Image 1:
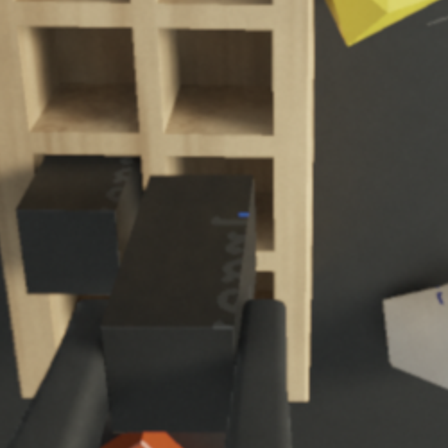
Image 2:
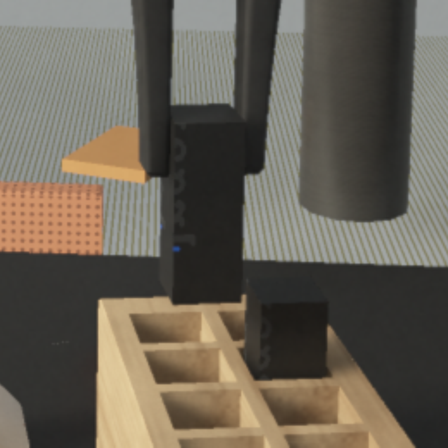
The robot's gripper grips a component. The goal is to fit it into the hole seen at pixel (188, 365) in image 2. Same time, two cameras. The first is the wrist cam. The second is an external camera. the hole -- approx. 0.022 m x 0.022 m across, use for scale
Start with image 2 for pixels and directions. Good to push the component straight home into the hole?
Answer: No. Shift the component 2.5 mm left and 9.5 mm away from the camera. Then push it straight in.
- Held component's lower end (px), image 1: (204, 220)
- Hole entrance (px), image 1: (221, 204)
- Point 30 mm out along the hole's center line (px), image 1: (206, 280)
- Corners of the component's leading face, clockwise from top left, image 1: (149, 174), (253, 174), (257, 263), (157, 264)
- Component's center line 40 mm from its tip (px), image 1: (178, 346)
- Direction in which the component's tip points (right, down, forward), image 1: [-0.01, -0.46, 0.89]
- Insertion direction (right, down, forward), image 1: [0.00, -0.46, 0.89]
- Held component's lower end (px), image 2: (199, 291)
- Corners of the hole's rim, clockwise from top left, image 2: (142, 350), (220, 348), (237, 381), (156, 384)
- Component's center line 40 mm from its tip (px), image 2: (202, 145)
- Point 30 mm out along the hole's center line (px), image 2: (191, 261)
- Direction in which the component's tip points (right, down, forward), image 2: [0.00, 0.99, 0.15]
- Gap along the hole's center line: 25.2 mm
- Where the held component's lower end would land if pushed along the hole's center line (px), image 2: (197, 380)
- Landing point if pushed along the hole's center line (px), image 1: (217, 161)
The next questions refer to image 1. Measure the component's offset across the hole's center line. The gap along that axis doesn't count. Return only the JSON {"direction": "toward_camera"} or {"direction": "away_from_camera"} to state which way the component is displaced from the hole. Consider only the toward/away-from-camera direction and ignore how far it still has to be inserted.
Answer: {"direction": "toward_camera"}
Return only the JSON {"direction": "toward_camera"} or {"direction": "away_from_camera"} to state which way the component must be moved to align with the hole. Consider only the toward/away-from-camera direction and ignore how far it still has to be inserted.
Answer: {"direction": "away_from_camera"}
